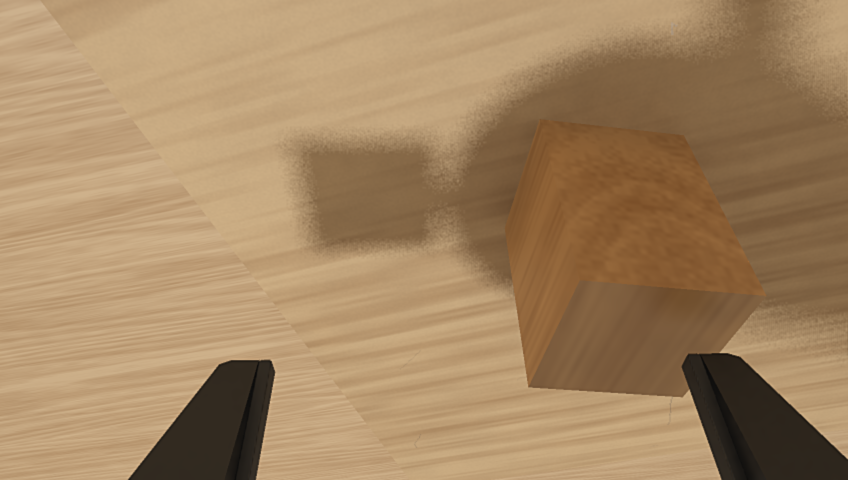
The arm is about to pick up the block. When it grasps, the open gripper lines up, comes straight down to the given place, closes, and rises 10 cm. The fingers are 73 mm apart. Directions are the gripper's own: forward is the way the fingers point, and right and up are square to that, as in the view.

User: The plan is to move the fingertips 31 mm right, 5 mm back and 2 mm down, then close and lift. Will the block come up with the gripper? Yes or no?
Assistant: No
